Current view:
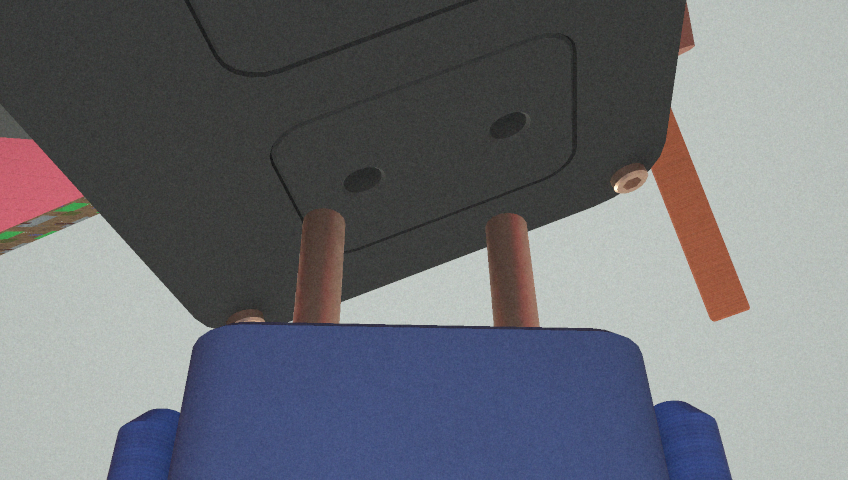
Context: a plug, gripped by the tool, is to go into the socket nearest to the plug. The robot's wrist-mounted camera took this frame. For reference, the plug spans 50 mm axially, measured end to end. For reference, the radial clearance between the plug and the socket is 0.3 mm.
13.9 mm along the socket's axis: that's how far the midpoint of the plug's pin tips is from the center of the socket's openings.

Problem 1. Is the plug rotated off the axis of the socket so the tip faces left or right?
right

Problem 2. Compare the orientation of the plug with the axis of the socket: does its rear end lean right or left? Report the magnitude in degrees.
14 deg left

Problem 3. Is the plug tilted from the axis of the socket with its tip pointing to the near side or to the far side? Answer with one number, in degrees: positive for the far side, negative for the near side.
+16

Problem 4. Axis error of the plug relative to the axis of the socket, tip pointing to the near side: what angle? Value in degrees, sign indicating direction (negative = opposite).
-16

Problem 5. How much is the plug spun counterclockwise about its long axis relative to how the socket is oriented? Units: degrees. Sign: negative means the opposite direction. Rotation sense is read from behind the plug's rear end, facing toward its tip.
-14

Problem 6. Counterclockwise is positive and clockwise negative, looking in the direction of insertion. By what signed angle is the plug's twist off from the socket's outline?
-14°

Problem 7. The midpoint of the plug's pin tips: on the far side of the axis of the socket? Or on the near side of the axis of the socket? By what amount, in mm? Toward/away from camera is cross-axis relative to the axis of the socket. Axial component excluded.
10 mm to the near side

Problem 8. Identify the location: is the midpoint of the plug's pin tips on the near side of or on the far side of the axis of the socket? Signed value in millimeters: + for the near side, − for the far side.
+10

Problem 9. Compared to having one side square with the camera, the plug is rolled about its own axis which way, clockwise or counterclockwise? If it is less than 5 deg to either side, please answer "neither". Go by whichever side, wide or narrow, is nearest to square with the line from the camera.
neither

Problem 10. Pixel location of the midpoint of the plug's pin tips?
[415, 221]

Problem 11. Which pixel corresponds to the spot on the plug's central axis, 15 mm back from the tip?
[417, 336]

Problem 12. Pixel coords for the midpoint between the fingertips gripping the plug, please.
[418, 423]

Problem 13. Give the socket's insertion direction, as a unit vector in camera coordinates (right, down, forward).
[-0.32, -0.81, 0.49]

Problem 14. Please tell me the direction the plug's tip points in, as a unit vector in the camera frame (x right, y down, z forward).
[-0.02, -0.73, 0.68]

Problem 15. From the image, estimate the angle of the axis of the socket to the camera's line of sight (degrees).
56

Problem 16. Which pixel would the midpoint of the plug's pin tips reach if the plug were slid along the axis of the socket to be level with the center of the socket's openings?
[376, 123]
